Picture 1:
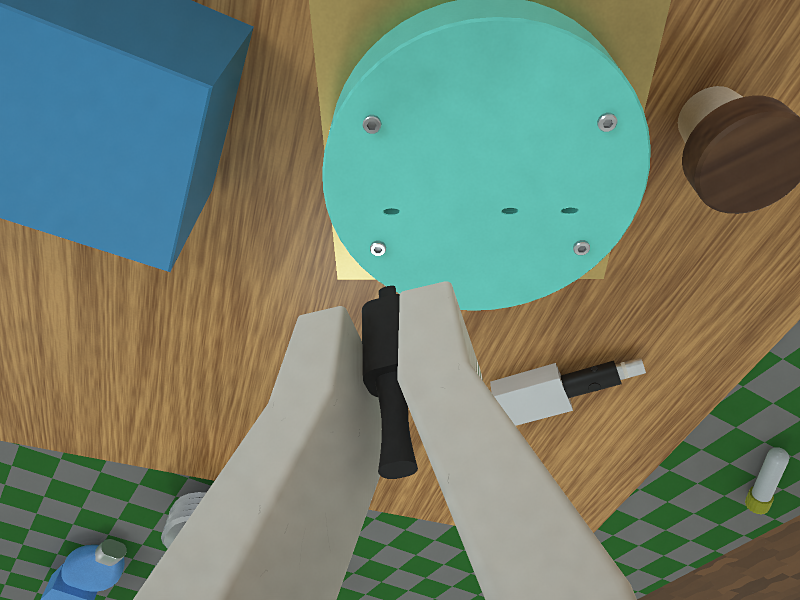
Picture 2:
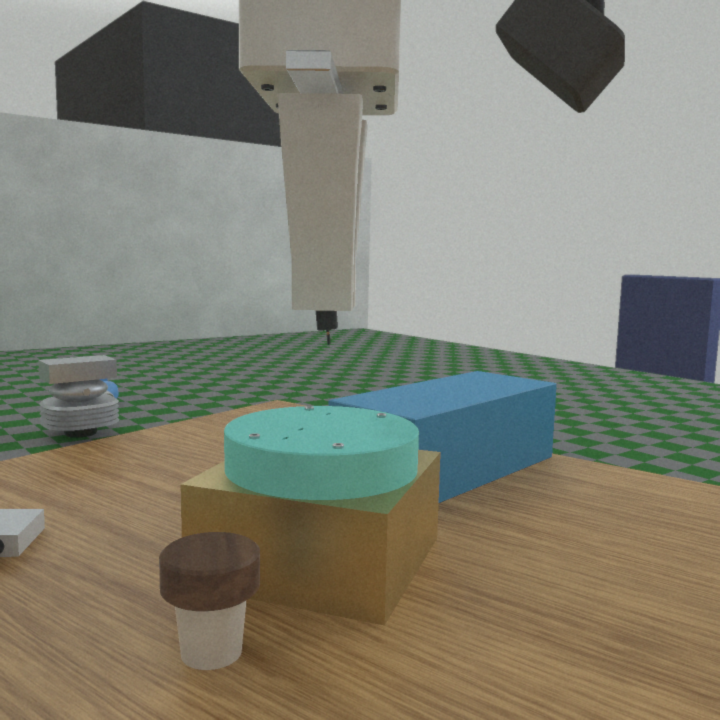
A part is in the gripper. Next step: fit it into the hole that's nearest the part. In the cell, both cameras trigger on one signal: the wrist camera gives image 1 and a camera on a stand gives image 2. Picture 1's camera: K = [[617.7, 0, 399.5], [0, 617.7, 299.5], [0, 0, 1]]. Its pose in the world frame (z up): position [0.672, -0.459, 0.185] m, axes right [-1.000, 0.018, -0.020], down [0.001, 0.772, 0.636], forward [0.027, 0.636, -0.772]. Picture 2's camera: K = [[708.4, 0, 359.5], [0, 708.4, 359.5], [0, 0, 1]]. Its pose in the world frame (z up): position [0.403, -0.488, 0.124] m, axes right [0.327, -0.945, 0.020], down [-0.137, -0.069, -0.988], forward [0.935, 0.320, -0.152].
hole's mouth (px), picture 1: (391, 212)
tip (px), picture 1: (387, 288)
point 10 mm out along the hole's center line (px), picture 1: (390, 234)
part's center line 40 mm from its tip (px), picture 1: (397, 459)
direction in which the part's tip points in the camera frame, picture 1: [-0.06, -0.69, 0.72]
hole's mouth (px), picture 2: (328, 413)
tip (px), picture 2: (329, 344)
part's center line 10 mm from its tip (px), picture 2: (327, 320)
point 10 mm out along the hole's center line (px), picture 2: (328, 390)
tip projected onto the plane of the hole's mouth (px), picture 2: (328, 413)
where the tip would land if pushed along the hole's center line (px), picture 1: (391, 212)

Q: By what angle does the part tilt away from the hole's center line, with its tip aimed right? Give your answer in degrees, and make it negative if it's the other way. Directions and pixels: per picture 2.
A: 5.6

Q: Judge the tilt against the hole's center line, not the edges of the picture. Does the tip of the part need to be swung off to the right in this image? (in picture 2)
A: No.

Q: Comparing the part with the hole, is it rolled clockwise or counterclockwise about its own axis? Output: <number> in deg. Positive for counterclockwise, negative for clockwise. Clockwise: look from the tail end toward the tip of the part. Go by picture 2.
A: 16.5

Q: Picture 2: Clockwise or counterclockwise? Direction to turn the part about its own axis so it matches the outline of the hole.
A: clockwise

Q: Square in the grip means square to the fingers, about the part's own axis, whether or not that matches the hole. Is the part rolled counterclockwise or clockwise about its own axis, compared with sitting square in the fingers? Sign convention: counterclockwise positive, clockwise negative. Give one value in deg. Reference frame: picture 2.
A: -0.1

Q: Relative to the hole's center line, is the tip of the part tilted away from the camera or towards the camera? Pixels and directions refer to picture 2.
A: away

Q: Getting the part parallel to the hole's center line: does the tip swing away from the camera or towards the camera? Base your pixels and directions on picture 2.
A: towards
